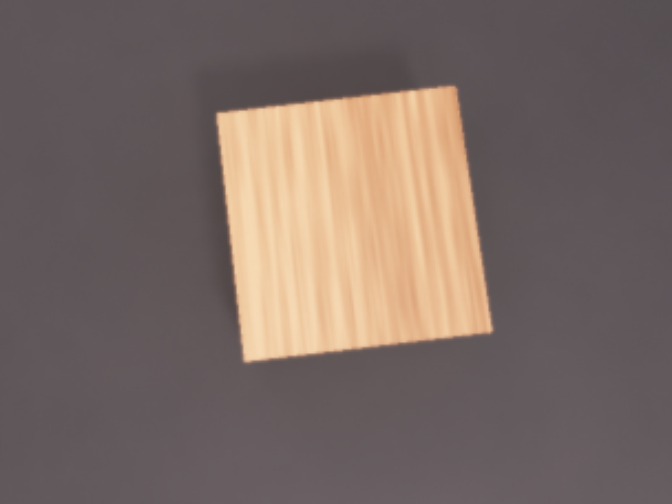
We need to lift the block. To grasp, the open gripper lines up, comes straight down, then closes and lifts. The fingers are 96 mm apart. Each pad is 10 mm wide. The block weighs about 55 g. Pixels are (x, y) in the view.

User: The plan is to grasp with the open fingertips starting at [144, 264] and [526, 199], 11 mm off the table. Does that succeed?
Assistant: Yes.
